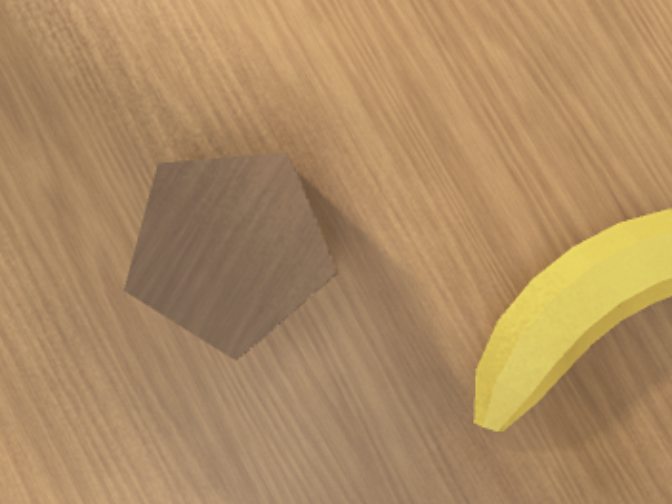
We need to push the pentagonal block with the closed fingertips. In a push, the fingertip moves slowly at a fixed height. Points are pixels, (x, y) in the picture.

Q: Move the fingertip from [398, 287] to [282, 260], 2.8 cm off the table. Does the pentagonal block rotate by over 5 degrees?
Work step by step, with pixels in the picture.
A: In the picture, it goes mostly left.
The center of mass is at [237, 249].
The push's line passes through the center of mass.
Pushing left, through the center of mass, slides it with almost no turn.
Answer: No.
